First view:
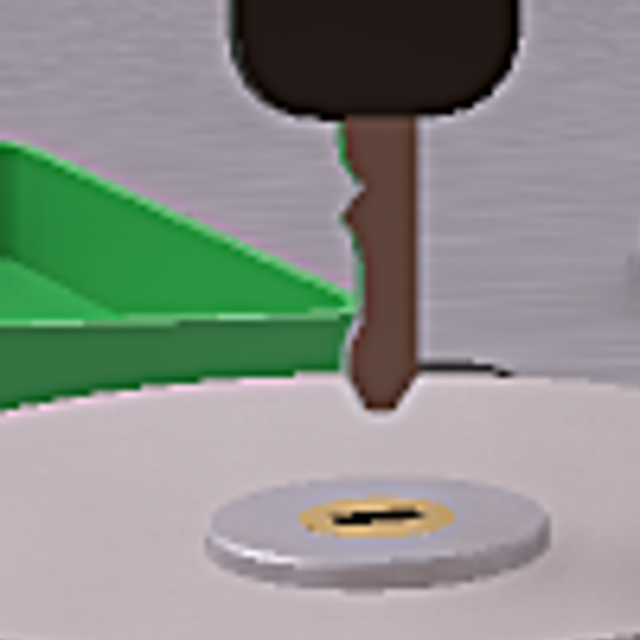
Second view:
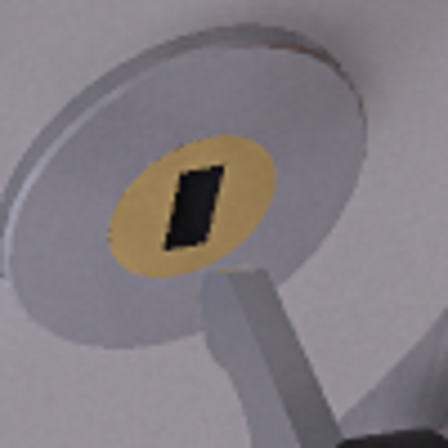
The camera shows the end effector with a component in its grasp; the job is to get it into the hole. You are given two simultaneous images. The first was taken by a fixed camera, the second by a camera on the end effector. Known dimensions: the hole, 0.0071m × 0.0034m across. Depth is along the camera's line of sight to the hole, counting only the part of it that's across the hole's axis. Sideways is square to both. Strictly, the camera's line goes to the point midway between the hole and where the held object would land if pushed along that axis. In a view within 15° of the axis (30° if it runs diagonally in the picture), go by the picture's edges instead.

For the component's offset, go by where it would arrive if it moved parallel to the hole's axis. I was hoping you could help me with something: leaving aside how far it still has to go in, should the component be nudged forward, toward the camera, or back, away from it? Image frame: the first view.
forward

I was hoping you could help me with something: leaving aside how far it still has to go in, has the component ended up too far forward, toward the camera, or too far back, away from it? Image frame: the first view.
back

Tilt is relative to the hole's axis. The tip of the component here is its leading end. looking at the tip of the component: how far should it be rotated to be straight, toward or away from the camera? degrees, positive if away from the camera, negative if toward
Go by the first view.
+7°

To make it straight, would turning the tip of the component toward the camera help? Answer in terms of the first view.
No
